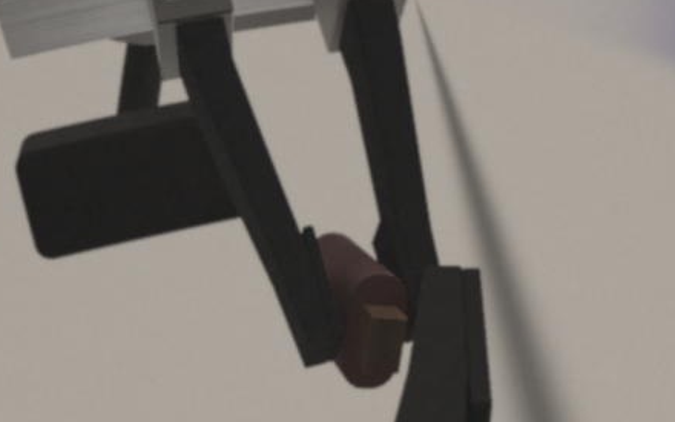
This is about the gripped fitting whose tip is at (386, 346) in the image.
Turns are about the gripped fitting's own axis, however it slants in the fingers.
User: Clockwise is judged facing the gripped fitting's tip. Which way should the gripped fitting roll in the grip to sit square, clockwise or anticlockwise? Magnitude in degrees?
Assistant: 16° anticlockwise
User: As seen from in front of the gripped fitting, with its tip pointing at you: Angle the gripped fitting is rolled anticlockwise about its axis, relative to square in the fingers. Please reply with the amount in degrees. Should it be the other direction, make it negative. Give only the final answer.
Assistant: -16
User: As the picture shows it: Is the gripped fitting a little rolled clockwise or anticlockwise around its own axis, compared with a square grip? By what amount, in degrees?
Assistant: 16° clockwise
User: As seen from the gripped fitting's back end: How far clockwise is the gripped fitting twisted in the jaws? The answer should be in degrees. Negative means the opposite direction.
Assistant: -16
